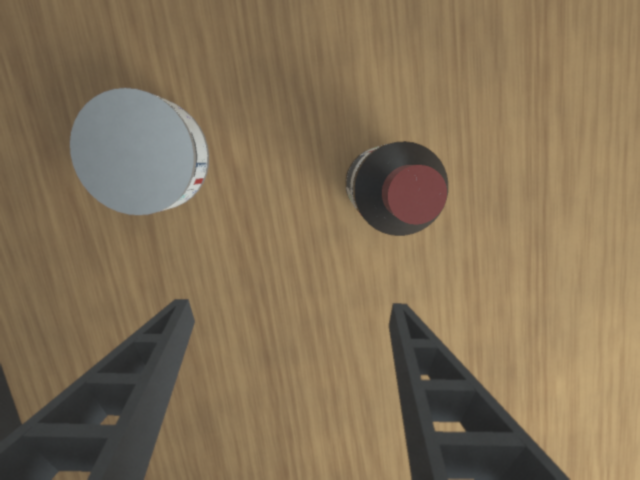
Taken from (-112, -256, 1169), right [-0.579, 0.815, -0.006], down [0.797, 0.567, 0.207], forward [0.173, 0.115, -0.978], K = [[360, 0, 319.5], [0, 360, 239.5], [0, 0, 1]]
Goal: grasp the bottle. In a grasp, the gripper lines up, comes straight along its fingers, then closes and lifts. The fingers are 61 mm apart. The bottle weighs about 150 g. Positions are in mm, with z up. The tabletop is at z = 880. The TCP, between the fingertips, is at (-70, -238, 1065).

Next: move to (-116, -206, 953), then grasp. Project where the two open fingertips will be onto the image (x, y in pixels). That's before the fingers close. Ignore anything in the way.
(344, 205) and (445, 207)

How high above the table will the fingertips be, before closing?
73 mm

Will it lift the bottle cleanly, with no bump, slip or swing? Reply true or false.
true
